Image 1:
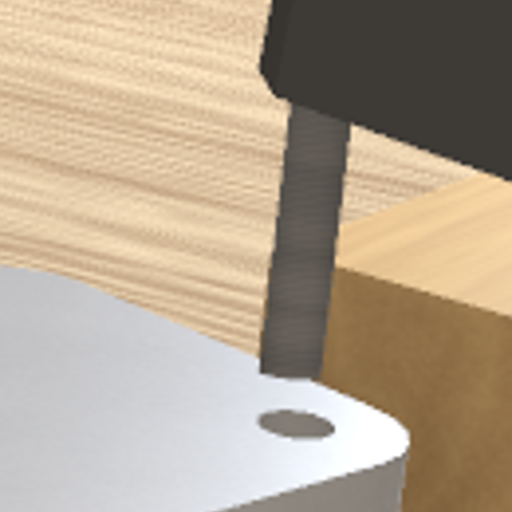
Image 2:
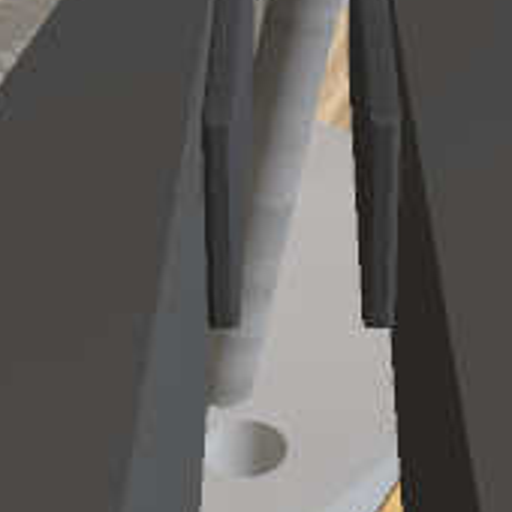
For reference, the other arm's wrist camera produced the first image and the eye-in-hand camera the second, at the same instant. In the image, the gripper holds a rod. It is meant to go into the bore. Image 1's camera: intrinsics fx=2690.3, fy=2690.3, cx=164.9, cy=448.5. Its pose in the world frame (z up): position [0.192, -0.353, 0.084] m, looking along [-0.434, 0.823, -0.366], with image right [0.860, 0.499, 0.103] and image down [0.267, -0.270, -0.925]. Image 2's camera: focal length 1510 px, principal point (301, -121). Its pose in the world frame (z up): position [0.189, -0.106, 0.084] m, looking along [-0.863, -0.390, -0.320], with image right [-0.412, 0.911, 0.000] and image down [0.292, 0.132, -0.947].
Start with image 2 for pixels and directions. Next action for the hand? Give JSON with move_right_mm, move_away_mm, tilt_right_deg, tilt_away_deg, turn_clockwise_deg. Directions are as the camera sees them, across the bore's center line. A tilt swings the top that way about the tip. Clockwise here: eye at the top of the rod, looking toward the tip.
{"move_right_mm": 2.0, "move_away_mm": -1.2, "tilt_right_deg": -12, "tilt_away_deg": 0, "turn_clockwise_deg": 0}
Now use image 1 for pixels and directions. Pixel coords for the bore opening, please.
(296, 424)
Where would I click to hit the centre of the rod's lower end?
(289, 375)
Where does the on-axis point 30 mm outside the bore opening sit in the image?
(339, 93)
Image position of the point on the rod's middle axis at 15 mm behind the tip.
(310, 202)
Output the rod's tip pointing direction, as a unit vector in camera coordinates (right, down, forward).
[-0.11, 0.98, 0.17]
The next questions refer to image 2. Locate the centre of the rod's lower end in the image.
(218, 385)
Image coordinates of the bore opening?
(244, 448)
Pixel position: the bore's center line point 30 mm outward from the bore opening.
(240, 118)
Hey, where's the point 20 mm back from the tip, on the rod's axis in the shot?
(266, 170)
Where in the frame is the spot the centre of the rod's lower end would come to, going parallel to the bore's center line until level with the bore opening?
(219, 439)
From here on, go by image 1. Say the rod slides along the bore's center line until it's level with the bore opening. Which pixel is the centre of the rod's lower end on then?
(282, 431)
